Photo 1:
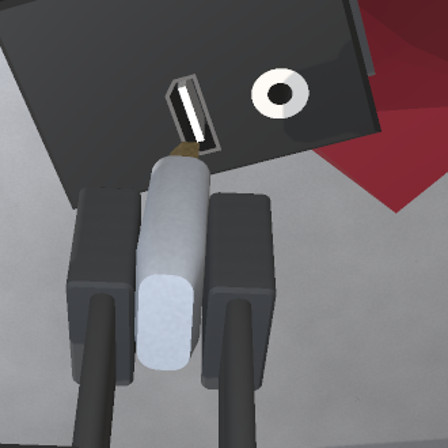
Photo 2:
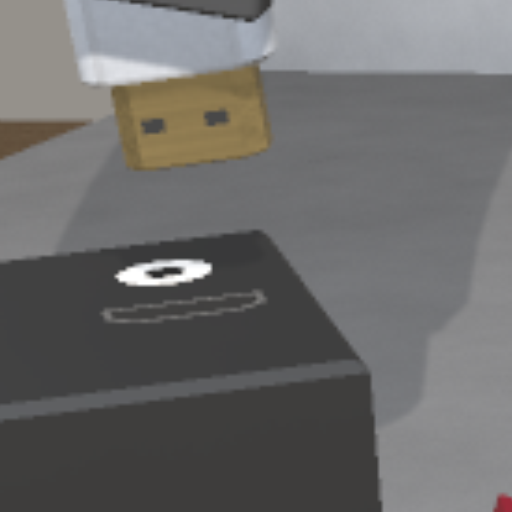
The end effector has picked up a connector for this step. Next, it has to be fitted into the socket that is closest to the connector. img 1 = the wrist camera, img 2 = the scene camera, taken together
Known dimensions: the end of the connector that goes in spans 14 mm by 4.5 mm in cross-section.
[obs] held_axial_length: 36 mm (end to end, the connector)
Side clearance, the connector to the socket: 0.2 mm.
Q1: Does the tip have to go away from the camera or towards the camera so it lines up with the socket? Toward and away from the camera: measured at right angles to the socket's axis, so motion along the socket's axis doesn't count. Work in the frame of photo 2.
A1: Away
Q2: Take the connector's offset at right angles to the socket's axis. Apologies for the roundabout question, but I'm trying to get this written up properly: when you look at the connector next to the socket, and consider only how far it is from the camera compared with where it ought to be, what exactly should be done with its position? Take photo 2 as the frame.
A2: Move it farther from the camera
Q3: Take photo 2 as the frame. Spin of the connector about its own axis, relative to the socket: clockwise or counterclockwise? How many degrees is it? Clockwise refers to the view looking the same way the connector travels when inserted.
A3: Clockwise, 20 degrees
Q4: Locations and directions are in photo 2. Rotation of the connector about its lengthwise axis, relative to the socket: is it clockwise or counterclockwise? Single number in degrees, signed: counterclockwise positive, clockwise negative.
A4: -20
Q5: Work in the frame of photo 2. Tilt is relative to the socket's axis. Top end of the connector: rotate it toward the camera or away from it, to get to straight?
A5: Away
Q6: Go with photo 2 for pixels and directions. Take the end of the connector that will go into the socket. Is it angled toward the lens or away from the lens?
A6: Away from the lens
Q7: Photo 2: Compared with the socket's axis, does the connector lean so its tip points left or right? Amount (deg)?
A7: Right, 5 degrees
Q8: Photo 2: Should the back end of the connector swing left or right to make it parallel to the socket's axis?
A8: Right
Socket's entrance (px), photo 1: (191, 117)
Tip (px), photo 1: (183, 180)
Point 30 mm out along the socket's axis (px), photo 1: (189, 222)
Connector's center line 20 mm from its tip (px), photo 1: (174, 250)
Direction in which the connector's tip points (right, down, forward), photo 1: [0.05, -0.39, 0.92]
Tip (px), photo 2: (198, 159)
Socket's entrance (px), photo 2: (185, 308)
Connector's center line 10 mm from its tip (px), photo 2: (178, 57)
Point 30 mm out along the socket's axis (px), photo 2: (154, 2)
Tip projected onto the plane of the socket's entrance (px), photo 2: (213, 310)
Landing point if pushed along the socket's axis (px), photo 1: (184, 131)
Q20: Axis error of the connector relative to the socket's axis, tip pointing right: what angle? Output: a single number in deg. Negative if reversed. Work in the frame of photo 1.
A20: +3
